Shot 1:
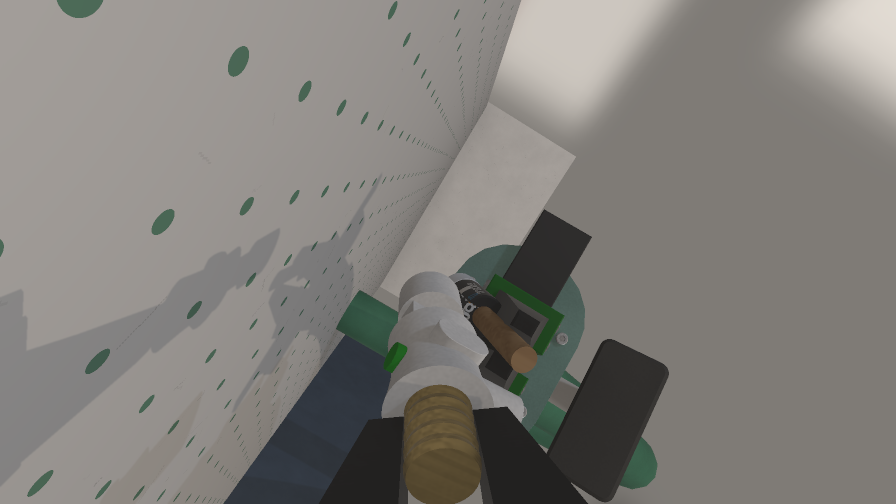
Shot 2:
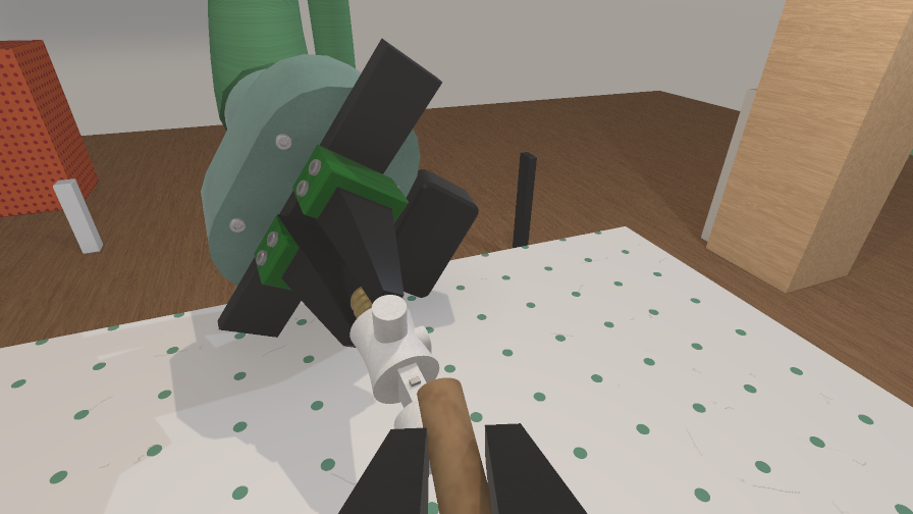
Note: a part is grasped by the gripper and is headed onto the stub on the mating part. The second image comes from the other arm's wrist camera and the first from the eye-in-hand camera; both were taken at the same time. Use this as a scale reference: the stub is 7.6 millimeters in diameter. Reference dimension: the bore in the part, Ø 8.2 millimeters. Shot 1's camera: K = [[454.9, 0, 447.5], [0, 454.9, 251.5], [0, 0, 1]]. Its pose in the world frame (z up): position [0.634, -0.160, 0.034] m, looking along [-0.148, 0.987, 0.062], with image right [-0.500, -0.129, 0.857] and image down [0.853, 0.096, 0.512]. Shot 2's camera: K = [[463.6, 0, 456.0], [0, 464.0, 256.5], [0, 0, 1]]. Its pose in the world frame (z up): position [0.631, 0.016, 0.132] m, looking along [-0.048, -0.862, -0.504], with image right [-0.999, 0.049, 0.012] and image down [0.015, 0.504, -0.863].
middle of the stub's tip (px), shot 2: (439, 390)
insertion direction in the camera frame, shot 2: [0.23, 0.70, -0.68]
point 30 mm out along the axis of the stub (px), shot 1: (583, 421)
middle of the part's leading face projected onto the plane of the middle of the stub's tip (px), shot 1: (427, 296)
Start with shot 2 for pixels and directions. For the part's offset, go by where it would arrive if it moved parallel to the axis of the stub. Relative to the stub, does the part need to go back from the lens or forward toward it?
Forward toward the lens, 32.6 mm.
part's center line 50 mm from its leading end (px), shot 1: (442, 460)
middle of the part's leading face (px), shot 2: (443, 456)
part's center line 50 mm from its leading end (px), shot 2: (370, 303)
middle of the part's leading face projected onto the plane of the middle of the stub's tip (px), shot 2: (445, 464)
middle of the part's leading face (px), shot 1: (429, 298)
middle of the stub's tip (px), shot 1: (524, 359)
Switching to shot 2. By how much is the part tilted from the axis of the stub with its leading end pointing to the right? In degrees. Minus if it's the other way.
13
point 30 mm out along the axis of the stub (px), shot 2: (410, 263)
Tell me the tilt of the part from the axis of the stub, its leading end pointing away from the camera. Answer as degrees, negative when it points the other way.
-2
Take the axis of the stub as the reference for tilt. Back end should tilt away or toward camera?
toward
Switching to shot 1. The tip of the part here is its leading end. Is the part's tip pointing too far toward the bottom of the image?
No
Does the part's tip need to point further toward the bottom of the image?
Yes
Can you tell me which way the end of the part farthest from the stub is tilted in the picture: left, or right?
Left
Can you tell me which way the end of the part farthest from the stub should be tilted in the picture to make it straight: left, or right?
Right
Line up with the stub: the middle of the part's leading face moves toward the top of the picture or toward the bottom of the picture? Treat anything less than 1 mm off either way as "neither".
down
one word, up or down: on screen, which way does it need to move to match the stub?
down
